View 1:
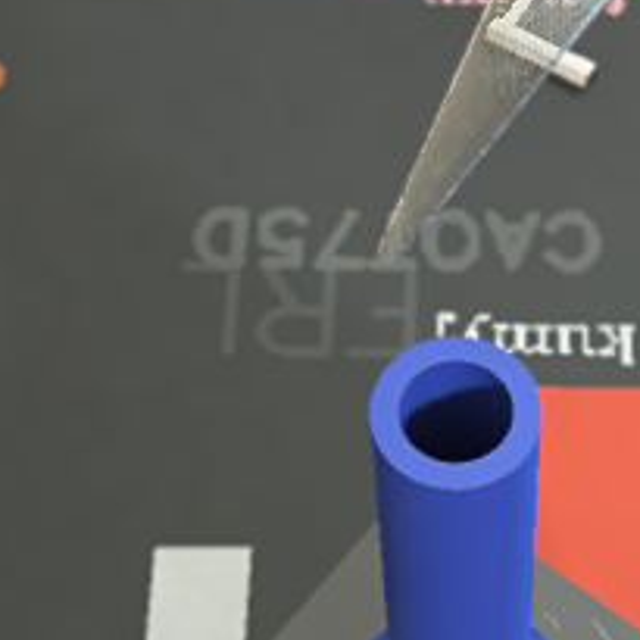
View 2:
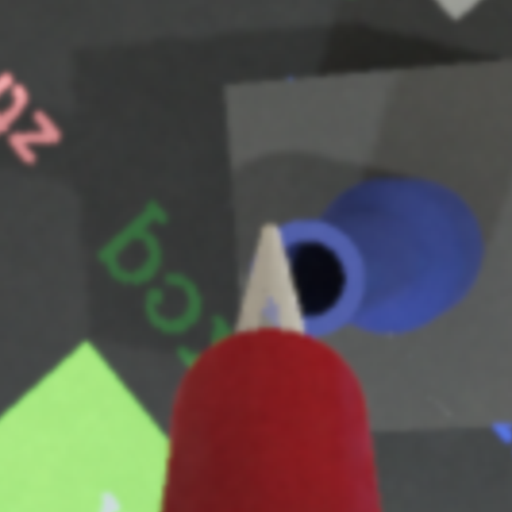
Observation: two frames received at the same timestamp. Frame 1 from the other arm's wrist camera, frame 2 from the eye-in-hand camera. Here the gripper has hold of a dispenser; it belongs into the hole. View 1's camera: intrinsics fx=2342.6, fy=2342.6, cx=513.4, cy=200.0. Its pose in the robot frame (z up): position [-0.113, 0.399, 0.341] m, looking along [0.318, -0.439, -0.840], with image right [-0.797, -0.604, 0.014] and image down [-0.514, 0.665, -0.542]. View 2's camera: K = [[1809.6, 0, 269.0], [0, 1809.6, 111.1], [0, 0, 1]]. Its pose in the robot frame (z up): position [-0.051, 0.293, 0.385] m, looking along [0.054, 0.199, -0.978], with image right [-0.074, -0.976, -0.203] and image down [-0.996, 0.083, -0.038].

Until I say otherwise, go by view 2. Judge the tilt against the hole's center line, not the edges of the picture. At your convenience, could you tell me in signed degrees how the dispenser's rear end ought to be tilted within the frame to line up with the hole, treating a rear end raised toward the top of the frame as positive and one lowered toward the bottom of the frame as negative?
+15°
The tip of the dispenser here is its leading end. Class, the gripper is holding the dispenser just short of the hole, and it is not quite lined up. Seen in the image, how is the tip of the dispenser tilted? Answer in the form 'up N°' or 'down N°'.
up 15°
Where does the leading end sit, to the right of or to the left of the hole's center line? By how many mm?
left, 0.6 mm
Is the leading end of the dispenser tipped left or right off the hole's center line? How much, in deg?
left, 11 degrees
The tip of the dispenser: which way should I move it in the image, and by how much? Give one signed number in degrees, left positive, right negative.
-11°
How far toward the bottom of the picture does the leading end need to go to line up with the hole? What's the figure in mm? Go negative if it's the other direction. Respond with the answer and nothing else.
5.8
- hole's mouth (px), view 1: (456, 411)
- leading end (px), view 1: (389, 253)
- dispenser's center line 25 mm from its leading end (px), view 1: (502, 67)
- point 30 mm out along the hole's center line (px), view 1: (453, 203)
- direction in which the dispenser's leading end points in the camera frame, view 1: [-0.33, 0.49, 0.80]
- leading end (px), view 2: (270, 232)
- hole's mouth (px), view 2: (307, 278)
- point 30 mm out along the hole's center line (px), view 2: (252, 294)
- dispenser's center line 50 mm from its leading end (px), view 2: (269, 409)
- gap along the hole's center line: 18.1 mm
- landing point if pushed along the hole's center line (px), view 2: (302, 228)
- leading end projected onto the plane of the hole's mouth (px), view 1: (396, 373)
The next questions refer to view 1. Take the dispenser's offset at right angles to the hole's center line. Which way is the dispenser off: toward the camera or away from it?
Away from the camera, 3.6 mm.
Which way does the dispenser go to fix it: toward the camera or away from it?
Toward the camera, 3.6 mm.
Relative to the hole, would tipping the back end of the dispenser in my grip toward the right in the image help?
No
